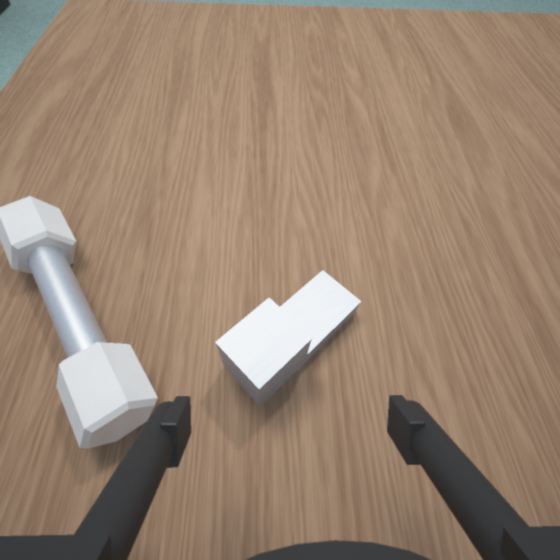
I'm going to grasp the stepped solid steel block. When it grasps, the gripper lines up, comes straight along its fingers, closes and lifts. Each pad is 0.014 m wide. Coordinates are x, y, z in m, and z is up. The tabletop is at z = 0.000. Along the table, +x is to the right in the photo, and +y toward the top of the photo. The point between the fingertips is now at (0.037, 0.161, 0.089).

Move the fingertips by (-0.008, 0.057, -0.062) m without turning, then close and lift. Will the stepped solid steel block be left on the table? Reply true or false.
false

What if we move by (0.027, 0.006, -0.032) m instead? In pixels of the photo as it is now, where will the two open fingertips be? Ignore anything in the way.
(259, 414) and (419, 413)

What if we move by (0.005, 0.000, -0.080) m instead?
(224, 440) and (357, 439)

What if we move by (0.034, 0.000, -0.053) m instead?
(271, 434) and (418, 433)

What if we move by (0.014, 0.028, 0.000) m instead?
(230, 349) and (407, 350)

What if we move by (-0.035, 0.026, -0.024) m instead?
(137, 369) and (297, 369)

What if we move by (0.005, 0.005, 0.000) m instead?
(205, 401) and (397, 400)

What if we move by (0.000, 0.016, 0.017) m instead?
(188, 364) and (393, 364)

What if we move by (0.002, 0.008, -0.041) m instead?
(212, 413) and (366, 412)
